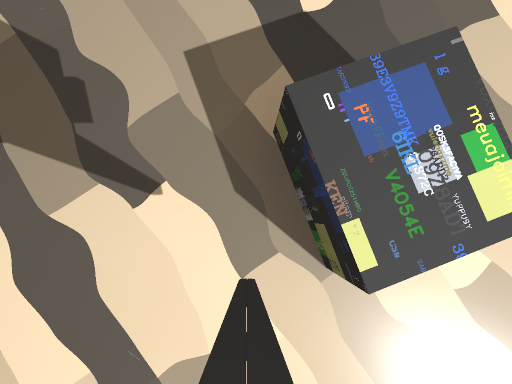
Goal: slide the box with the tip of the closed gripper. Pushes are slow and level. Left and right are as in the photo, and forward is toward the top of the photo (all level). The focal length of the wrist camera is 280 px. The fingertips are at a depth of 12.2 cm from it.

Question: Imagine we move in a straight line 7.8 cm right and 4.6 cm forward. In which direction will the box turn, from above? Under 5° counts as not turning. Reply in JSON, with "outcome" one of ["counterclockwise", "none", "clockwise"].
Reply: {"outcome": "counterclockwise"}

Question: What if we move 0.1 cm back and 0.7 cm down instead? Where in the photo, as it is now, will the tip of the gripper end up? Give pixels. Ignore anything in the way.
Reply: (247, 281)

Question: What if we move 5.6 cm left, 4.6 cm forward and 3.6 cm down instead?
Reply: (151, 187)

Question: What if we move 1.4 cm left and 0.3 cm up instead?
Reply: (213, 285)
